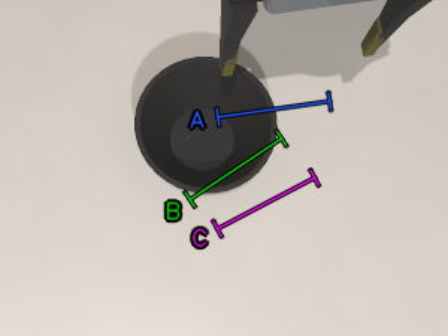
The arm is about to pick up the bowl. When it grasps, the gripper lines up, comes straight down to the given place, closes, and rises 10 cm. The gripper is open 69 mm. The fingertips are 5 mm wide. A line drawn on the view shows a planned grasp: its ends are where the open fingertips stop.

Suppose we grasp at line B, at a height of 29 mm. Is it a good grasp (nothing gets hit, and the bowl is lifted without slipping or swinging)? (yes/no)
no
